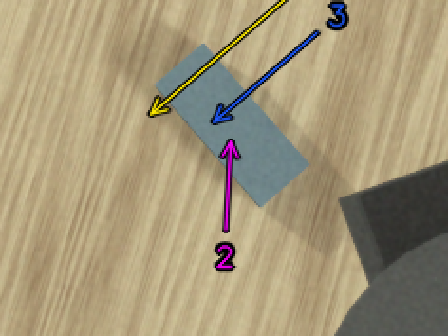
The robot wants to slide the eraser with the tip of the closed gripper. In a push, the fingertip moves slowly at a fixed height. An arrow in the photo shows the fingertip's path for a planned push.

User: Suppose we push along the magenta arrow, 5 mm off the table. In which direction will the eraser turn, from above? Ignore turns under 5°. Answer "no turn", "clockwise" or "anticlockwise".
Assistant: anticlockwise
